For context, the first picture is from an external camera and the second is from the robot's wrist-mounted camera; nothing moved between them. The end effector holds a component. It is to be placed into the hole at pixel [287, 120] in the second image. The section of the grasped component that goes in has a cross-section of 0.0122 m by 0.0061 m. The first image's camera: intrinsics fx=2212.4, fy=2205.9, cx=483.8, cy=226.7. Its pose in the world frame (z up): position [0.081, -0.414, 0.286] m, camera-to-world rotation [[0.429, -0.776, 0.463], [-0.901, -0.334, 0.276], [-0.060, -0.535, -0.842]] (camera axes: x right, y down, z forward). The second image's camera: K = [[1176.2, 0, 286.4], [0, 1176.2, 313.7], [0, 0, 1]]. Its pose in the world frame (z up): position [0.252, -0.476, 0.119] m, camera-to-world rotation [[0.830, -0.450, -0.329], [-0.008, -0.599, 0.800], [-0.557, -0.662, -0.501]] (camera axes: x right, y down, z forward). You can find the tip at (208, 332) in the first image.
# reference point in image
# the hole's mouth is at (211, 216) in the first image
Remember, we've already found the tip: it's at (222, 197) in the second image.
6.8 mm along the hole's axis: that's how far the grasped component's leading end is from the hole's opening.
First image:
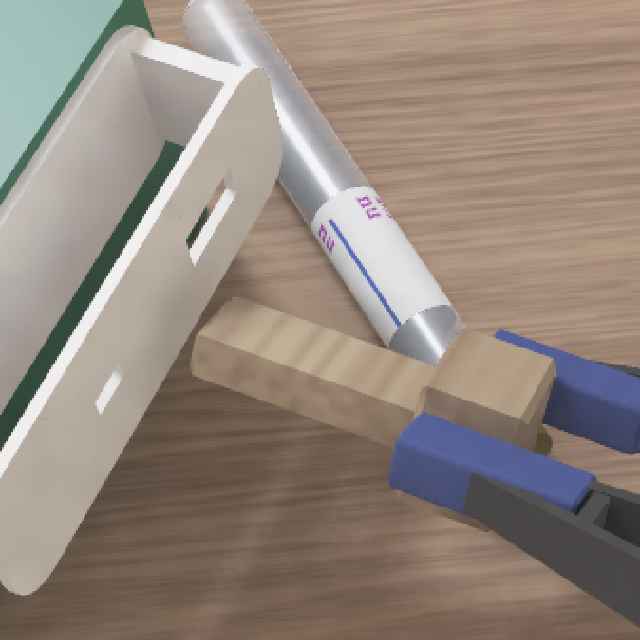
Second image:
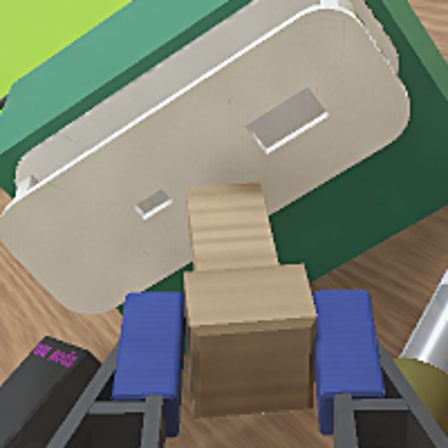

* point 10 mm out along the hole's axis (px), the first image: (279, 239)
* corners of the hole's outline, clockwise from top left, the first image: (229, 166), (237, 192), (194, 265), (185, 240)
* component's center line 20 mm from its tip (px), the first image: (351, 383)
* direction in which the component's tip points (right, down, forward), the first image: [-0.94, -0.32, 0.14]
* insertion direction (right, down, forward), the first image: [-0.91, -0.31, 0.26]
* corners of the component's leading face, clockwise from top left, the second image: (190, 188), (254, 184), (254, 206), (191, 210)
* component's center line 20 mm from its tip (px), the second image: (235, 269)
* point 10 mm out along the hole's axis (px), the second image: (289, 149)
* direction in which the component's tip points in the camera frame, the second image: [-0.14, -0.63, 0.77]
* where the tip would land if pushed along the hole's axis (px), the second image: (223, 177)
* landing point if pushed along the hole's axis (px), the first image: (162, 315)

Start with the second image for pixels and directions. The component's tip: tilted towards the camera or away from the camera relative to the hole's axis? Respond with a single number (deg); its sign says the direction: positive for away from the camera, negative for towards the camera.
-3

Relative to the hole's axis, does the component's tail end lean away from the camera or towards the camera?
away

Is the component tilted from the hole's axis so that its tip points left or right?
left

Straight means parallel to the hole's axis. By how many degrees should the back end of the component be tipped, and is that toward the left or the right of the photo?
6°, toward the left.

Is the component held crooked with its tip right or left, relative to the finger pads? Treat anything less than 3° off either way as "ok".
left

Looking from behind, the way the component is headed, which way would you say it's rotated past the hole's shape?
Clockwise.

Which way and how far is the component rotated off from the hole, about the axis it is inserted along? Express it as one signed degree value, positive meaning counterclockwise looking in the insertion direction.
-35°

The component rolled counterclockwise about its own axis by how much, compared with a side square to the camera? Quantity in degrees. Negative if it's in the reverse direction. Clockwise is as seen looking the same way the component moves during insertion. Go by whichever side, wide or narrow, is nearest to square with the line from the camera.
-8

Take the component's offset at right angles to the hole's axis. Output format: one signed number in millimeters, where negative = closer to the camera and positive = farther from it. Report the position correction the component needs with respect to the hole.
-10.4

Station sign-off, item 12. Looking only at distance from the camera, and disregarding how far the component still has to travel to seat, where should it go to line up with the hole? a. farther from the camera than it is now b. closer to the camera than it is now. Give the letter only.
b

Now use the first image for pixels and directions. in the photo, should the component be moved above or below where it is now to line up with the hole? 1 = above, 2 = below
1

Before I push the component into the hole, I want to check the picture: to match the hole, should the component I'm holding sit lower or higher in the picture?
higher
